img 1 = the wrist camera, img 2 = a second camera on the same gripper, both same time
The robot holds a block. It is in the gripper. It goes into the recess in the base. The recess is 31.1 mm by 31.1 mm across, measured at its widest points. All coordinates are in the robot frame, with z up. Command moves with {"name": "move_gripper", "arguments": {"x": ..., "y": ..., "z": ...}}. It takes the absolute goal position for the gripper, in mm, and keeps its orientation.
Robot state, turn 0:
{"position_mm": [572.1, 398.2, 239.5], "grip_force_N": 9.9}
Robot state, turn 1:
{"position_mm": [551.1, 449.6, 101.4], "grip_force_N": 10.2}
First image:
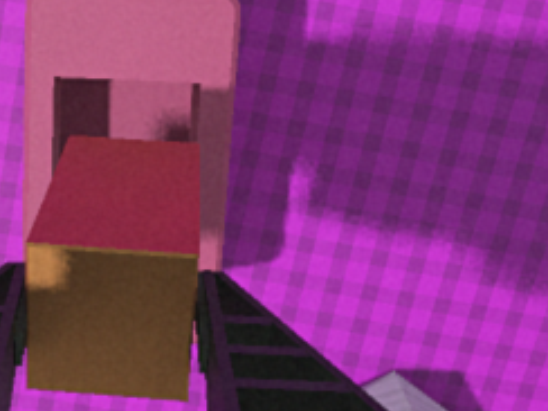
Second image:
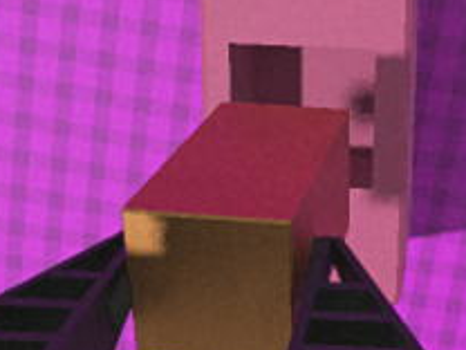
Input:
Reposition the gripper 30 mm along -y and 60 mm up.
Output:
{"name": "move_gripper", "arguments": {"x": 551.1, "y": 419.6, "z": 161.4}}

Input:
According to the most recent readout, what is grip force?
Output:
10.2 N

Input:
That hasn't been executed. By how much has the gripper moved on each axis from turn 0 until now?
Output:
[-21.0, 51.4, -138.1]
